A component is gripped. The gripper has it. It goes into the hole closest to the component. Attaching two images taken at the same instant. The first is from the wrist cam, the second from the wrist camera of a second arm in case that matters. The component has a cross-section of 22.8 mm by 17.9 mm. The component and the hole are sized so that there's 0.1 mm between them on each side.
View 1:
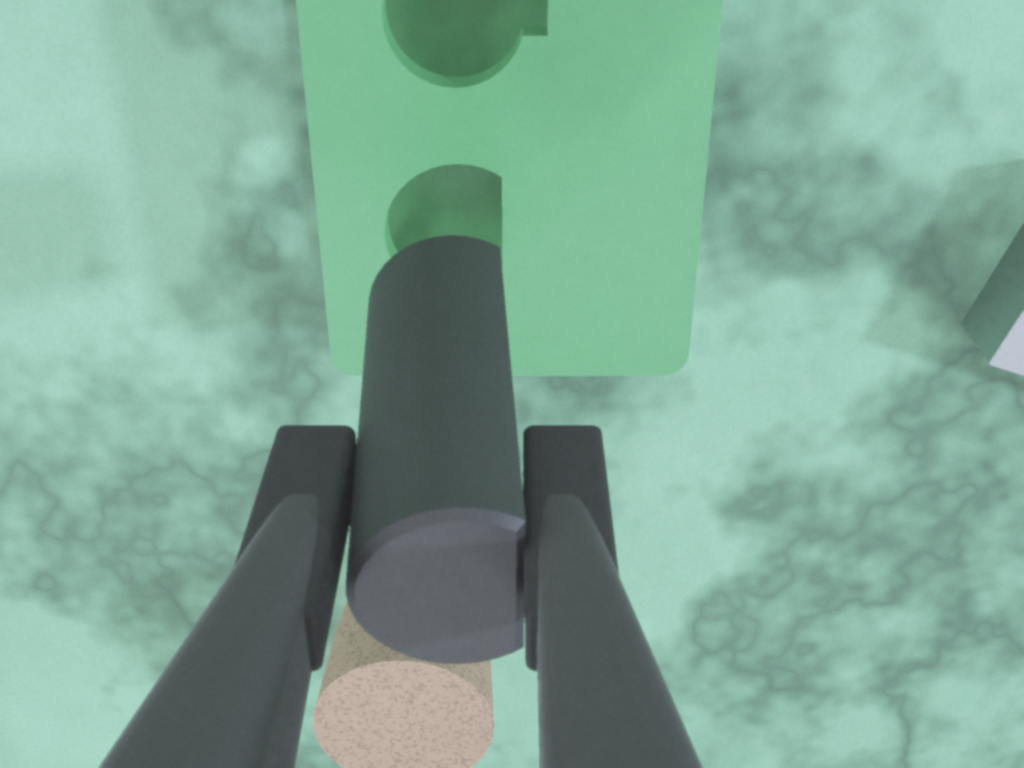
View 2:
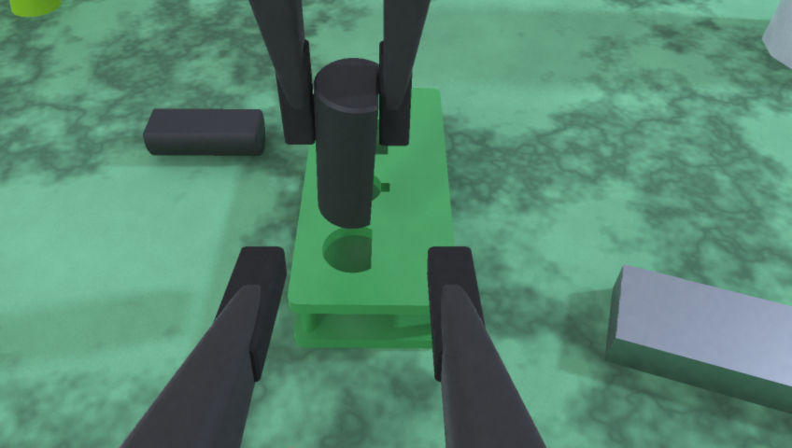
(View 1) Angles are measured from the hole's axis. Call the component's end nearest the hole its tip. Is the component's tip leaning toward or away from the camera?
It's leaning toward the camera.

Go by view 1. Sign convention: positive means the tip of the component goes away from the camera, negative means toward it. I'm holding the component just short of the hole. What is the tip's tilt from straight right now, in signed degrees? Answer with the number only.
-6

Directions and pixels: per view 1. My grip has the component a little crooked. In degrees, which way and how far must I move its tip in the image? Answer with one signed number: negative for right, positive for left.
-4°

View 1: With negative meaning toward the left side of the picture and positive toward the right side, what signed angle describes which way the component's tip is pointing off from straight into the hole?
-4°

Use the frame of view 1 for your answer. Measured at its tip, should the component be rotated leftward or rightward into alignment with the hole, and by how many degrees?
Rightward, 4°
